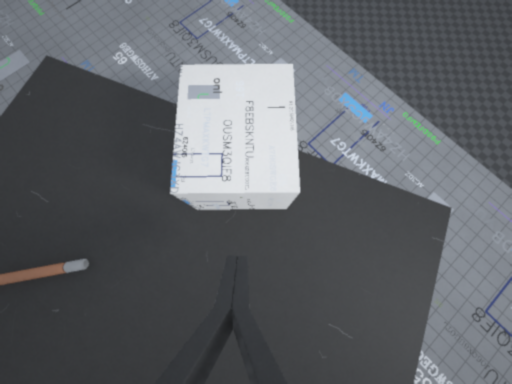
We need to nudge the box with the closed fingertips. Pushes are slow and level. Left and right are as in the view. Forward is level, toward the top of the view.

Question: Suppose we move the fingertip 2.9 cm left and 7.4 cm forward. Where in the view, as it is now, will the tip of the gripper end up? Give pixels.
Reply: (193, 143)

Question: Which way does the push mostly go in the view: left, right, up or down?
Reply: up

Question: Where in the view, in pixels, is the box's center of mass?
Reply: (239, 145)

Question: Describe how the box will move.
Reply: It slides, and turns clockwise by about 25° (seen from above).

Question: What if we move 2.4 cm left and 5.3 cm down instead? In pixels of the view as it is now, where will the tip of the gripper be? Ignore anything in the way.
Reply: (212, 261)
